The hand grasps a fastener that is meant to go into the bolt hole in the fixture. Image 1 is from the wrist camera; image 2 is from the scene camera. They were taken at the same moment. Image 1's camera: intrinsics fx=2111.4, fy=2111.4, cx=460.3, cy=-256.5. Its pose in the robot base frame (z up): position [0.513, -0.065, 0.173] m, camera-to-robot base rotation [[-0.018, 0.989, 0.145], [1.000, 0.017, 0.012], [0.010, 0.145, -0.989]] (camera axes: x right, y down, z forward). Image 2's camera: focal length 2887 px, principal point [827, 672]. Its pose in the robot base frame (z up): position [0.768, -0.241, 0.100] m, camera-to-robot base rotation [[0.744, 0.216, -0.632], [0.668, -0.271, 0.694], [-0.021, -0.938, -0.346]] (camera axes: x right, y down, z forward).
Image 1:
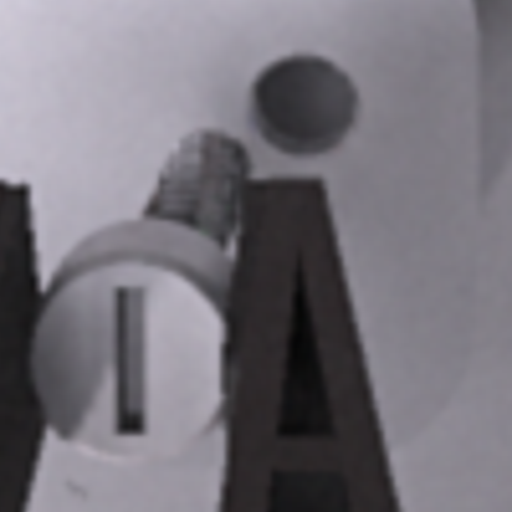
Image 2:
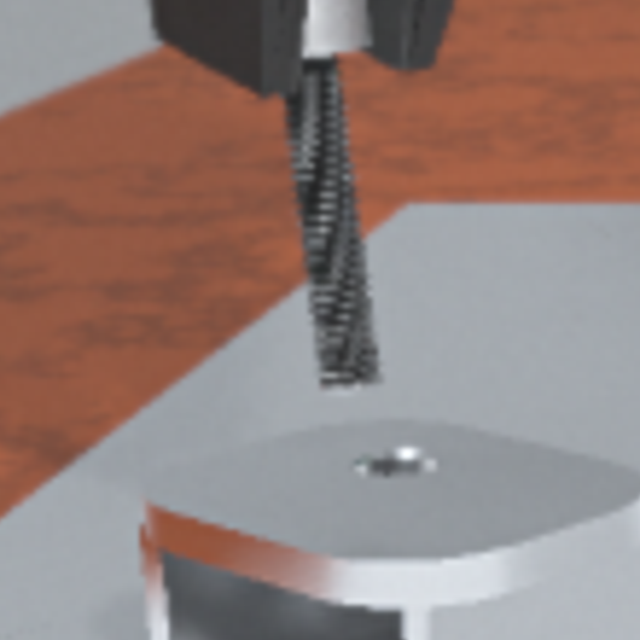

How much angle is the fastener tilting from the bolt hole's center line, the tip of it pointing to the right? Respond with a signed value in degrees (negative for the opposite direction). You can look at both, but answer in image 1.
1

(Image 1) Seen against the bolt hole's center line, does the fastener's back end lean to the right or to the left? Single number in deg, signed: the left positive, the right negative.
1

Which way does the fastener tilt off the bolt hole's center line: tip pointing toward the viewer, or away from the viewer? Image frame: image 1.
away

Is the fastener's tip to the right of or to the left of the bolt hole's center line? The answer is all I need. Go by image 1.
left

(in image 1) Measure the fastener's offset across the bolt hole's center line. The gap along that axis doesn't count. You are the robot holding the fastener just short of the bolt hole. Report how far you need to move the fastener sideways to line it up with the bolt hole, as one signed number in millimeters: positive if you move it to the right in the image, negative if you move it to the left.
+5.2 mm

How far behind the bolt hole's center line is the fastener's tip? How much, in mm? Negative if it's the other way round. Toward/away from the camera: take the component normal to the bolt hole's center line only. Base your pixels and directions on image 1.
2.7

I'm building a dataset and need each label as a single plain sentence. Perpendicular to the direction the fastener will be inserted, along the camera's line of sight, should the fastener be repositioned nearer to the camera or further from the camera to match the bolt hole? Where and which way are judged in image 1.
It should be repositioned nearer to the camera.
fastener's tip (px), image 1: [210, 169]
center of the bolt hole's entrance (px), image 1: [302, 109]
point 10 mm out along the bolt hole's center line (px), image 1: [293, 156]
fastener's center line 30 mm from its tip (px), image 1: [147, 320]
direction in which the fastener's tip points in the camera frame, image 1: [0.00, -0.07, 1.00]
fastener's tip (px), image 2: [351, 385]
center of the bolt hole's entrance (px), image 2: [396, 463]
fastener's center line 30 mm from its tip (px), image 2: [306, 52]
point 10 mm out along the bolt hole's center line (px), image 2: [388, 359]
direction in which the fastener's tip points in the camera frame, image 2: [0.08, 0.95, 0.30]
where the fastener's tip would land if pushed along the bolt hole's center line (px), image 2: [358, 479]
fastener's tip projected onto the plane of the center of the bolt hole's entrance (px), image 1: [223, 127]

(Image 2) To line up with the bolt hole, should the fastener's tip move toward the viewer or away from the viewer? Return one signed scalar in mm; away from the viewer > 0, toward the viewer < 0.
4.7

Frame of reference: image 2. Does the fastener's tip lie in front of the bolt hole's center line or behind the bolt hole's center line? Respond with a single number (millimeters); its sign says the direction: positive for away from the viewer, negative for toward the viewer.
-4.7
